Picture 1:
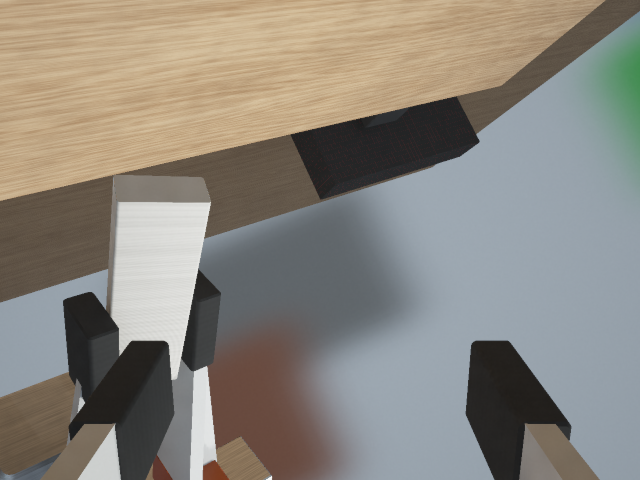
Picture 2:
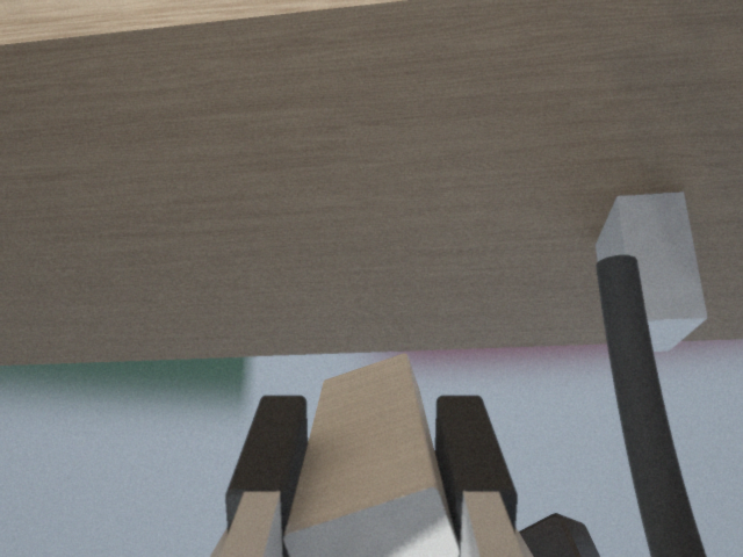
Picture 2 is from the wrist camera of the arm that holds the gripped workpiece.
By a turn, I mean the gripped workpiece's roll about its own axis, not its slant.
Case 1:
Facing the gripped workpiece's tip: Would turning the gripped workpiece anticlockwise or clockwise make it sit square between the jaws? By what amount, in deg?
Anticlockwise, 19 deg
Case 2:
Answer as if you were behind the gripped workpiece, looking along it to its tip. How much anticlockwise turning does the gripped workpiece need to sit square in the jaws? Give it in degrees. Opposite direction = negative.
-19
